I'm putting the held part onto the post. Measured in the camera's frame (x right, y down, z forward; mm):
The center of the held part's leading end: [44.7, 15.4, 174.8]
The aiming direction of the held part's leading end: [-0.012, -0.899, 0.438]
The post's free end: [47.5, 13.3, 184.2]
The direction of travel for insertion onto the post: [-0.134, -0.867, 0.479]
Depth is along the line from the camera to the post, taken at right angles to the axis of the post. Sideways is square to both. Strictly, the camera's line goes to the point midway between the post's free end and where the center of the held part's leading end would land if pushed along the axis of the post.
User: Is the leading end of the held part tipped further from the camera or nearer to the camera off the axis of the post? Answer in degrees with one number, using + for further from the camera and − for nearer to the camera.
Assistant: -1
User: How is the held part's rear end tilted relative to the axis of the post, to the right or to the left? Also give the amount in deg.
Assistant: 8° left
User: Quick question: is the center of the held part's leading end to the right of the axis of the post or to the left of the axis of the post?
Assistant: Left
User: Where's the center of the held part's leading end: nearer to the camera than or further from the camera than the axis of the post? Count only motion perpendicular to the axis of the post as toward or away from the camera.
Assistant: Nearer
